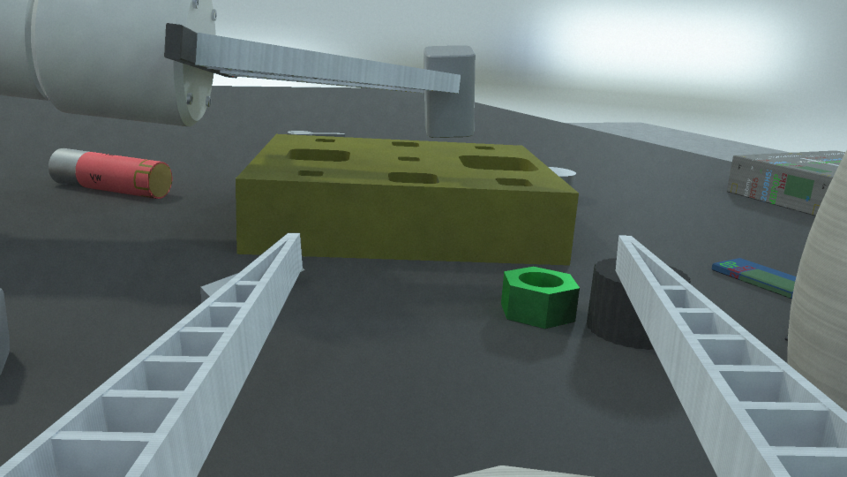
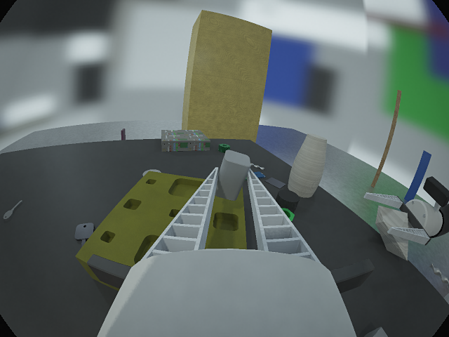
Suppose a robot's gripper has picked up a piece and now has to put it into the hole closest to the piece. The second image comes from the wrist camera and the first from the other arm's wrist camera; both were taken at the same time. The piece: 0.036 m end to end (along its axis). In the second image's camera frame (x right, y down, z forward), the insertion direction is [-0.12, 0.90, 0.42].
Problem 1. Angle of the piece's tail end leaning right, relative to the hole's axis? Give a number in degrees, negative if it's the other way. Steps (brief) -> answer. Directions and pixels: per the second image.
Bottom at [225, 191]
30 mm back along its center line: [235, 164]
If it were straight, that would be at [229, 161]
The difference has a component of 6.1 px right
At about 1.2 px/mm, that's 6.1 / 1.2 = 5.1 mm
Its tail end leans asin(5.1 / 30) = 10° that way, so its bottom points left
Answer: 10
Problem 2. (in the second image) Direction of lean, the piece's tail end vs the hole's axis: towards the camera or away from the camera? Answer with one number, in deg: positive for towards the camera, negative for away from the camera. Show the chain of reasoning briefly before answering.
Bottom at [225, 191]
30 mm back along its center line: [235, 164]
If it were straight, that would be at [229, 161]
The difference has a component of 1.0 px towards the camera
At about 0.46 px/mm, that's 1.0 / 0.46 = 2.2 mm
Its tail end leans asin(2.2 / 30) = 4° that way, so its bottom points away from the camera
Answer: 4
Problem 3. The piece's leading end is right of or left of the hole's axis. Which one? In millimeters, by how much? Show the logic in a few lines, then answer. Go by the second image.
Bottom at [225, 191], hole at [226, 221]
Gap along the axis ≈ 22.0 mm
Pushed straight in, it lands at [222, 210]
Its miss has a component of 5.2 px left
Scale that way ≈ 1.05 px/mm
Offset = 5.2 / 1.05 = 5.0 mm
Answer: left, 5.0 mm
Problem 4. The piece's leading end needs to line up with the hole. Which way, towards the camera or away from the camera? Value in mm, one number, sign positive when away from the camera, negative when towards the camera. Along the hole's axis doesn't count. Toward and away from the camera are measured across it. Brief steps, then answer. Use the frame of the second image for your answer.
The second image: bottom at [225, 191], hole at [226, 221]
The first image: bottom at [449, 130], hole at [413, 177]
Let g be the gap along the axis, d the offset away from the second image's camera, and s the offset to the right in the second image
s ≈ -4.9 mm
In the second image it looks 26.5 mm out along the axis: 0.74 g + 0.67 d + 0.01 s = 26.5
In the first image it looks 15.3 mm across the axis (right is positive): 1.0 d + 0.01 s = 15.3
Solving: g = 22.0 mm, d = 15.3 mm
Answer: -15.3
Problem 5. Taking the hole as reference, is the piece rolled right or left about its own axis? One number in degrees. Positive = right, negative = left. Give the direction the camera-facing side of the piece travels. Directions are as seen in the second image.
0
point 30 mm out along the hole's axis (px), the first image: [416, 112]
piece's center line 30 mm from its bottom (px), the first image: [449, 65]
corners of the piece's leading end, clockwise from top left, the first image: [425, 124], [468, 123], [473, 136], [428, 138]
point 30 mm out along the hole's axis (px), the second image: [230, 194]
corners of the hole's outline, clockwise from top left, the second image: [214, 211], [238, 214], [238, 231], [212, 228]
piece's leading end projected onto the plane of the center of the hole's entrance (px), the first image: [445, 177]
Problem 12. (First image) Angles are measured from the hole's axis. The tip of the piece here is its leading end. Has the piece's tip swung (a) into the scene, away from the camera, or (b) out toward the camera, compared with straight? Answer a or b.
a
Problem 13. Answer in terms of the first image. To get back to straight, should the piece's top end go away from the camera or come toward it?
Away
